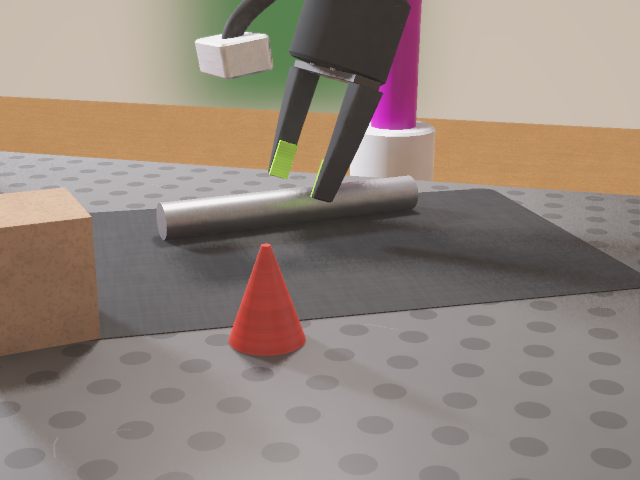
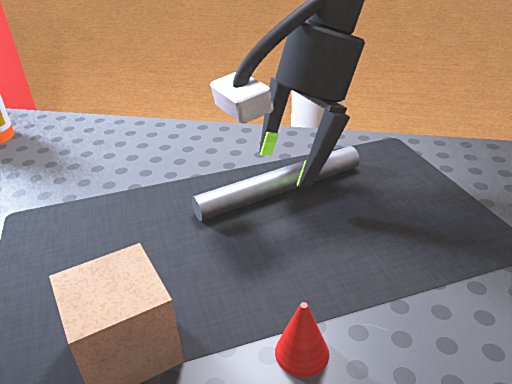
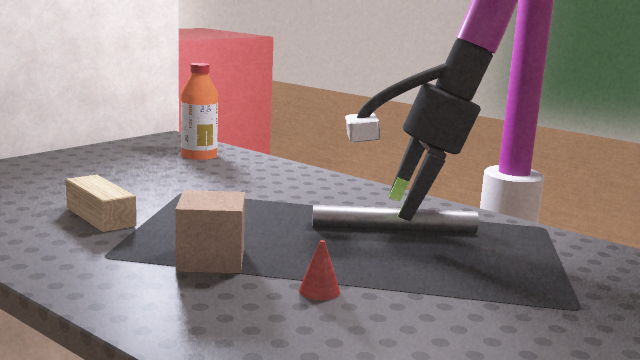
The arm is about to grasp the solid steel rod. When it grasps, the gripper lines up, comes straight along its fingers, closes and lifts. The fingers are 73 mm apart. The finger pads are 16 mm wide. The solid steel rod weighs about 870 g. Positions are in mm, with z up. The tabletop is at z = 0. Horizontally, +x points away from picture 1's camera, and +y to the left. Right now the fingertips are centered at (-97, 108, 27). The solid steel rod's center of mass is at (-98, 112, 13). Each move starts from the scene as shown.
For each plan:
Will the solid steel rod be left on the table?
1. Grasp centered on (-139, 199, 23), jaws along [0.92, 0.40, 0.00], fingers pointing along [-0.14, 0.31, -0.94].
Yes
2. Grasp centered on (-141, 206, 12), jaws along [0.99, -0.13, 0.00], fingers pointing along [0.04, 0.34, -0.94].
Yes
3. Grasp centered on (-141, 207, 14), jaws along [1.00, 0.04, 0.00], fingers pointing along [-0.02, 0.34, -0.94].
Yes
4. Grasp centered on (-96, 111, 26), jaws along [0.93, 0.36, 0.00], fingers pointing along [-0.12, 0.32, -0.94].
Yes
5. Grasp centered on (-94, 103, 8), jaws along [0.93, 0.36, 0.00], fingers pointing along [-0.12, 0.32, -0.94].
No
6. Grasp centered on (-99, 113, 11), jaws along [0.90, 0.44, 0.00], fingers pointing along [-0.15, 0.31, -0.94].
No
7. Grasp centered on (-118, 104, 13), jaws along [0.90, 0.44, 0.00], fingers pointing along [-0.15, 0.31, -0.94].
No
